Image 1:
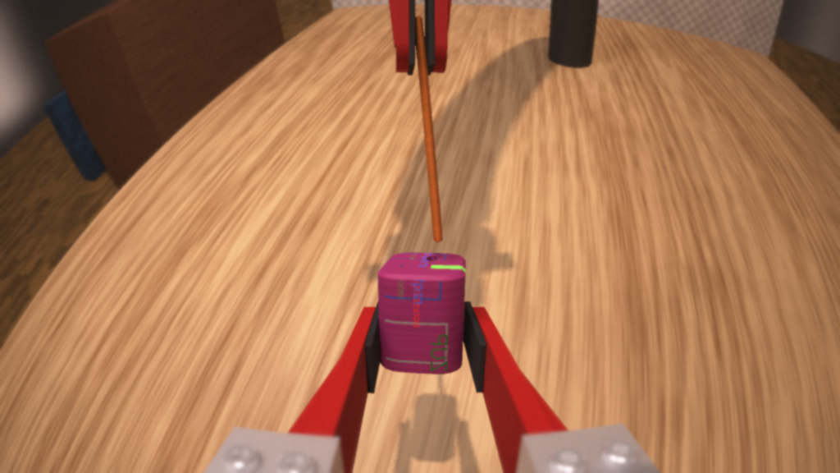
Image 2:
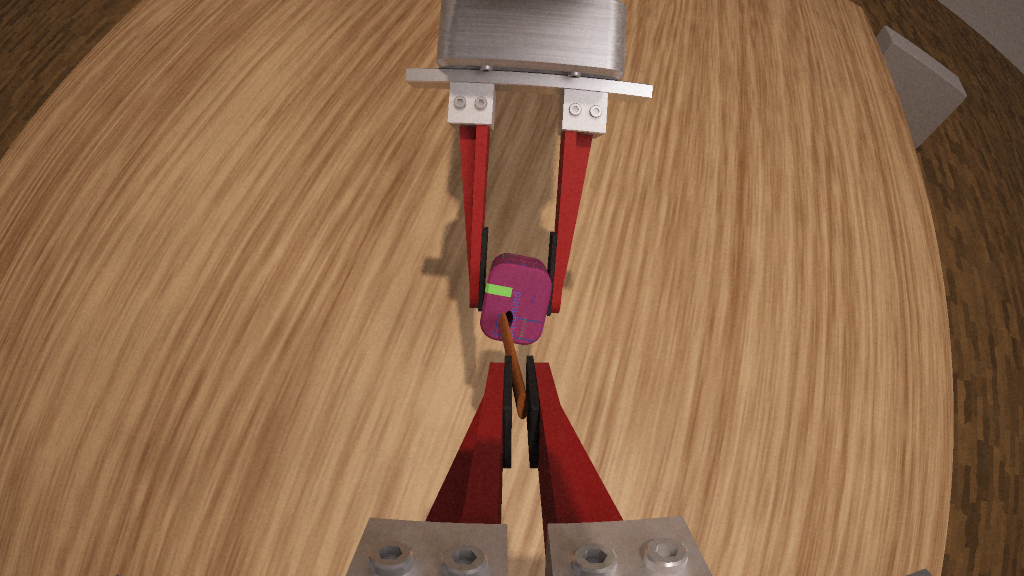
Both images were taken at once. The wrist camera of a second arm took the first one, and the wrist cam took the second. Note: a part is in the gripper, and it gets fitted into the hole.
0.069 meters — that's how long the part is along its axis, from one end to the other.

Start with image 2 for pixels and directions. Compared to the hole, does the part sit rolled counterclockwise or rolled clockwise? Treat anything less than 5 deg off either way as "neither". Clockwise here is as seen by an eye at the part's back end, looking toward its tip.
Counterclockwise

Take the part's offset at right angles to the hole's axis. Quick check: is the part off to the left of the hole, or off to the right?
It's off to the left.

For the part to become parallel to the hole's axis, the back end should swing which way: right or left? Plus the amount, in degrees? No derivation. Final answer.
Left, 5.1 deg

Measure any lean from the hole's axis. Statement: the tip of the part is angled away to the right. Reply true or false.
false

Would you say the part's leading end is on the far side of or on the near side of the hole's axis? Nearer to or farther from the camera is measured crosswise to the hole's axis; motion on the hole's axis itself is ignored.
Near side

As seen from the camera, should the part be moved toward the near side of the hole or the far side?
far
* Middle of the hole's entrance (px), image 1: [432, 258]
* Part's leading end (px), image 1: [438, 240]
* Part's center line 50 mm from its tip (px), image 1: [423, 76]
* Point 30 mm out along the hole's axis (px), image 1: [432, 160]
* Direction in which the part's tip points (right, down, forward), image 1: [0.09, 0.98, 0.15]
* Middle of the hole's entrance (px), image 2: [508, 320]
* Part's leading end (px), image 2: [503, 321]
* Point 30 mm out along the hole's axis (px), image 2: [506, 346]
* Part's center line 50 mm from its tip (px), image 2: [515, 375]
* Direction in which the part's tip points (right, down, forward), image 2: [-0.08, -0.22, 0.97]
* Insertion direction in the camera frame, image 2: [0.01, -0.20, 0.98]
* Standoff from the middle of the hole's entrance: 5.8 mm
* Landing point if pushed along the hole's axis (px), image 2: [503, 317]
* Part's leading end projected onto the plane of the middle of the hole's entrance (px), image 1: [437, 259]
